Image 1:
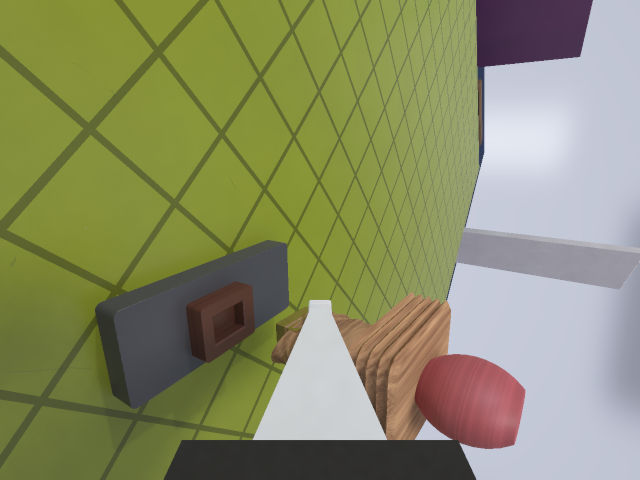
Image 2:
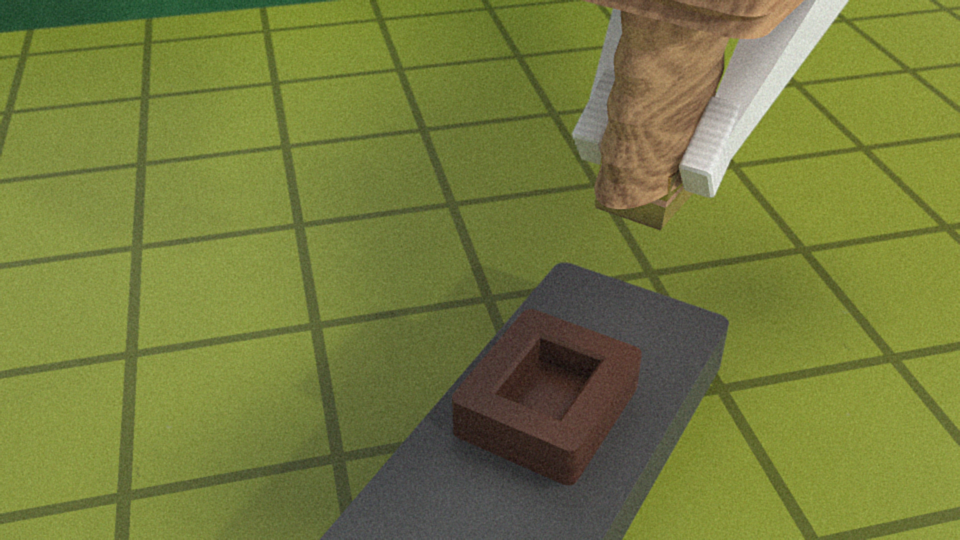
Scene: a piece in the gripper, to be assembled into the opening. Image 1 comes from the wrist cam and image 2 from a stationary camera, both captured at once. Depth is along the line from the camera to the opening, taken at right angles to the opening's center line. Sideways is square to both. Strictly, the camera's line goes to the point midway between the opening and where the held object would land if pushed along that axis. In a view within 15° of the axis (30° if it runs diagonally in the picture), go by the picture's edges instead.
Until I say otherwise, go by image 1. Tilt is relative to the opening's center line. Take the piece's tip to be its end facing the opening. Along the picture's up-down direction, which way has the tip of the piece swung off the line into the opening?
Upward

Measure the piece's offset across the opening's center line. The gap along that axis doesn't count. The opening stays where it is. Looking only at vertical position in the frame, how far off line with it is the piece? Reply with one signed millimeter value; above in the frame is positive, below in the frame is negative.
+6 mm

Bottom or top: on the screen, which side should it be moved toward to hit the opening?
bottom

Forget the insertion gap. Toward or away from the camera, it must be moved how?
Away from the camera

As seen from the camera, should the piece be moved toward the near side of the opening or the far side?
far

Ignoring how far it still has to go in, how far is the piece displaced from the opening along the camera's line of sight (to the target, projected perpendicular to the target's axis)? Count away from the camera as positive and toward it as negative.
-14 mm

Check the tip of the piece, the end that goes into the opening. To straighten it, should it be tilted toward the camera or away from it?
Toward the camera

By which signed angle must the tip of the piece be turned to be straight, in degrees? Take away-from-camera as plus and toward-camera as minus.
-4.9°
